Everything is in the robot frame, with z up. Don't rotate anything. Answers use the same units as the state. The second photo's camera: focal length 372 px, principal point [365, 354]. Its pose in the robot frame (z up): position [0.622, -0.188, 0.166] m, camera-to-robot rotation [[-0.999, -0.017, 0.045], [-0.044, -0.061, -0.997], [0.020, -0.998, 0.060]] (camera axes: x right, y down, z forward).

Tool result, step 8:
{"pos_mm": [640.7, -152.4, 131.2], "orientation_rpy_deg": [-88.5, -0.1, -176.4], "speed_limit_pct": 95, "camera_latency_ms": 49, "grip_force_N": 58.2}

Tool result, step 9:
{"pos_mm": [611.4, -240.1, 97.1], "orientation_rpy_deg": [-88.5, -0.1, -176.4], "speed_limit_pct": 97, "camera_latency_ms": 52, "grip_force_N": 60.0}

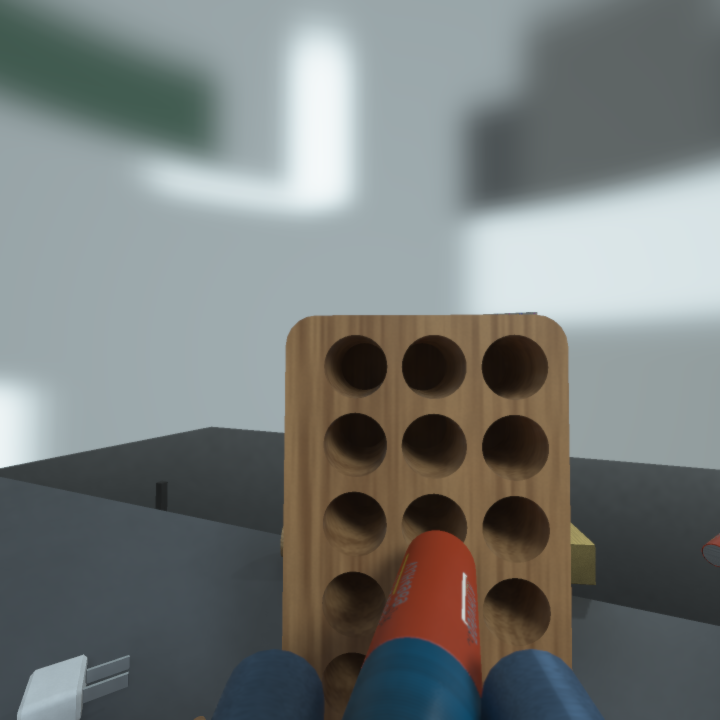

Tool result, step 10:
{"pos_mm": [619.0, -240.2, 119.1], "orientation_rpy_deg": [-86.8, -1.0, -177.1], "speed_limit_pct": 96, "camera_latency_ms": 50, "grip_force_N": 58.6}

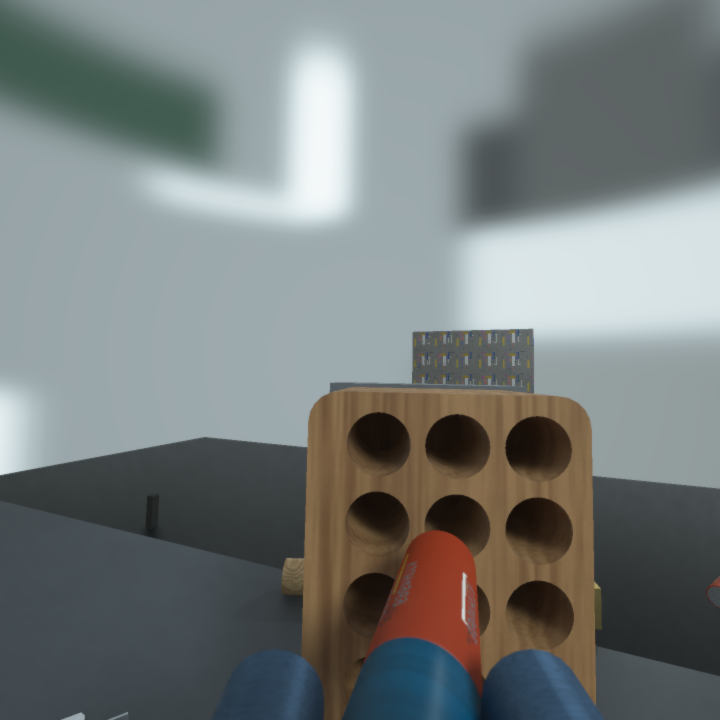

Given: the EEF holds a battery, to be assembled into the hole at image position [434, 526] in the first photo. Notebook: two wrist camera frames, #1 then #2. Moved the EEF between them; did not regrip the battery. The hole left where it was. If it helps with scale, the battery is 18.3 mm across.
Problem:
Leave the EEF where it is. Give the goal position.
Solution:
[619.0, -240.2, 119.1]
